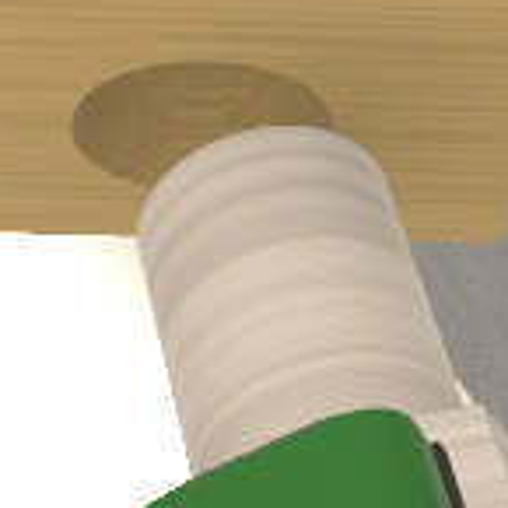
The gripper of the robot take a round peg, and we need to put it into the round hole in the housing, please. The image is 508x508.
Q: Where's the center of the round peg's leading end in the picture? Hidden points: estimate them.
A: (259, 209)

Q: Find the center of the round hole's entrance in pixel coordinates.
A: (202, 130)

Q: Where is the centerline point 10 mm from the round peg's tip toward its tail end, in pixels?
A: (292, 322)

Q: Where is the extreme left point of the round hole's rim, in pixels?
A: (71, 131)

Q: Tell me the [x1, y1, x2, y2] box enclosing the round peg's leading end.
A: [150, 126, 366, 284]

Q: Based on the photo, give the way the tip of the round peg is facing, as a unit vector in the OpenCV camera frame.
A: [-0.20, -0.75, 0.63]

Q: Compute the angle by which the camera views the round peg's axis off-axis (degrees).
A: 47 degrees

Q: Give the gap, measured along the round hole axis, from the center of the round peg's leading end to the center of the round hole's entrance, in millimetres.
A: 4 mm

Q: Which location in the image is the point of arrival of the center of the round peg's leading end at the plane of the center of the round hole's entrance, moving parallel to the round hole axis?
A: (259, 153)

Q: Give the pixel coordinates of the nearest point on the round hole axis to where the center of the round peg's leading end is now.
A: (202, 187)

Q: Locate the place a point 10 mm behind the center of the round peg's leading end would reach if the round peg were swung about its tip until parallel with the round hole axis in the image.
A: (261, 350)

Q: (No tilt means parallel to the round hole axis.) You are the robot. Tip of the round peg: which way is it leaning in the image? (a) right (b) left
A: b

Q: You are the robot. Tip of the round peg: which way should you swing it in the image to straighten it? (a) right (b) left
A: a

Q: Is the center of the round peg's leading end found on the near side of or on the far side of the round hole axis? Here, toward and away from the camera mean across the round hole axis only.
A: far side

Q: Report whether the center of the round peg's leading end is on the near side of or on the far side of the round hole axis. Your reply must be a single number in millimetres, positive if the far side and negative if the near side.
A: 3

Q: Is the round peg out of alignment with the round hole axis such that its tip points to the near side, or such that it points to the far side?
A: far side
